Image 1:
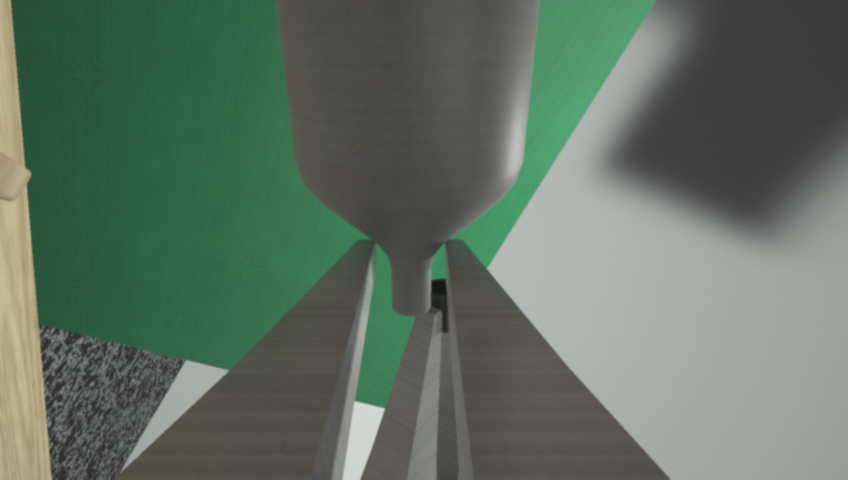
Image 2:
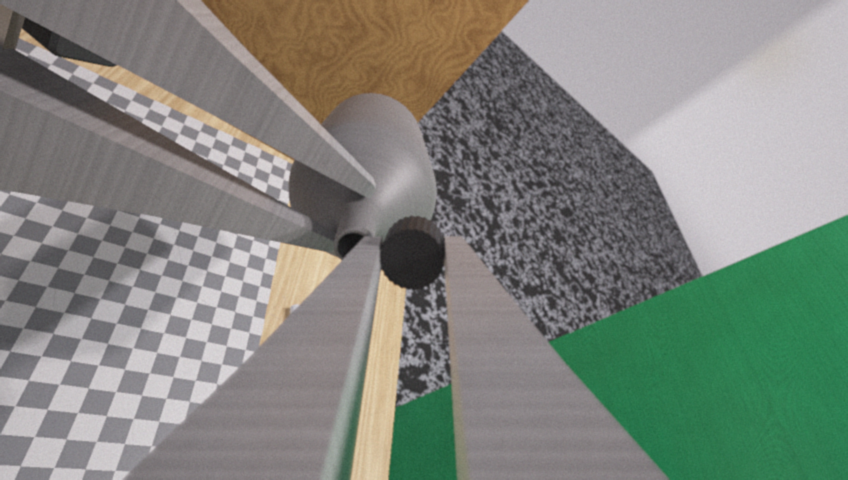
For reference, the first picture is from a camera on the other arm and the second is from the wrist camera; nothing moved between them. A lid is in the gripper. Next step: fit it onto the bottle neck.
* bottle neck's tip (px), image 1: (411, 305)
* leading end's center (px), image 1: (445, 287)
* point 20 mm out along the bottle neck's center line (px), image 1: (411, 361)
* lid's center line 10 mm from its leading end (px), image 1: (445, 316)
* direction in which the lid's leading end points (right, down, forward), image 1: [-0.02, -0.97, -0.25]
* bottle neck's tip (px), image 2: (353, 247)
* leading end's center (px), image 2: (414, 244)
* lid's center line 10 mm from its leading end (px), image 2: (412, 257)
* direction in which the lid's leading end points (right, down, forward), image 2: [0.04, -0.33, 0.94]
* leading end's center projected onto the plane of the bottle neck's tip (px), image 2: (414, 242)
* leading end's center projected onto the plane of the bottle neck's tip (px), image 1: (445, 283)
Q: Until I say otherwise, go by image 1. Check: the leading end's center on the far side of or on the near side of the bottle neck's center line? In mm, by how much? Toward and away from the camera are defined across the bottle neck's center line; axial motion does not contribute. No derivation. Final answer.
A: 13.4 mm to the far side
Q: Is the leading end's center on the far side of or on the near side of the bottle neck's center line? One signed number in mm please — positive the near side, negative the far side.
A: -13.4
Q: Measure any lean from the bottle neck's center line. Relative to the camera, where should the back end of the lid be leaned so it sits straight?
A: Away from the camera
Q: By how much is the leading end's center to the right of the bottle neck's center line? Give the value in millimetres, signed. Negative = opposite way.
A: 10.3
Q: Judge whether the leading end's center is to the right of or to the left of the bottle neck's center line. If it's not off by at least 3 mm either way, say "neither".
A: right
